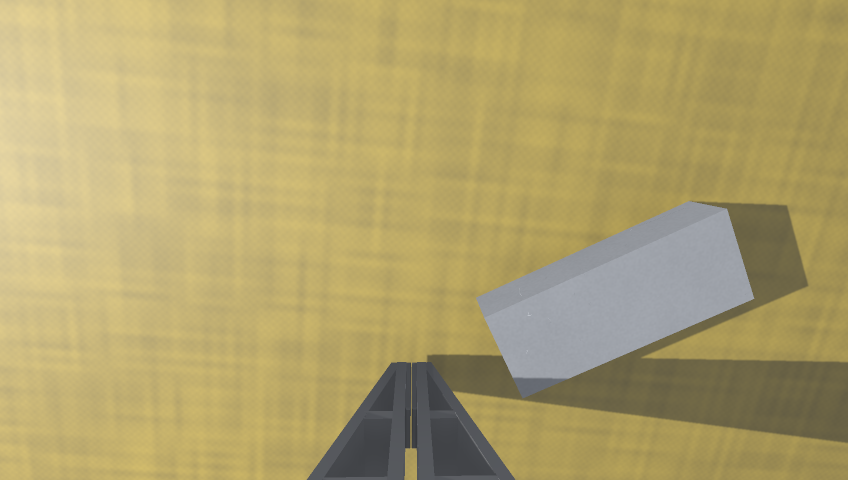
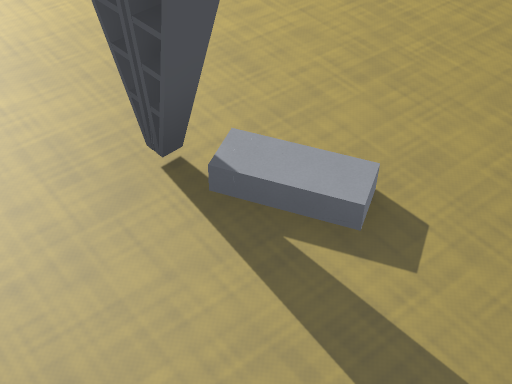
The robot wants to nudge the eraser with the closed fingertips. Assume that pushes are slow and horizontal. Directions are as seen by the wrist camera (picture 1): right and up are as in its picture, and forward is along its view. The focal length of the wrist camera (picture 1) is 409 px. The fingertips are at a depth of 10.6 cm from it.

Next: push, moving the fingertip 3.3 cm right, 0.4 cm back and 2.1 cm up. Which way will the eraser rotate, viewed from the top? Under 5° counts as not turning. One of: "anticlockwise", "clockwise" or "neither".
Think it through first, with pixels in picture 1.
The push goes from (411, 379) to (540, 300).
In picture 1, it goes mostly right.
The center of mass is at (607, 298).
The push's line passes above the center of mass.
Pushing right, above the center of mass, turns it clockwise.
Answer: clockwise

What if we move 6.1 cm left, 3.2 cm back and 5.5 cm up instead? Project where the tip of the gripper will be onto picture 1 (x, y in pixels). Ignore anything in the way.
(71, 134)
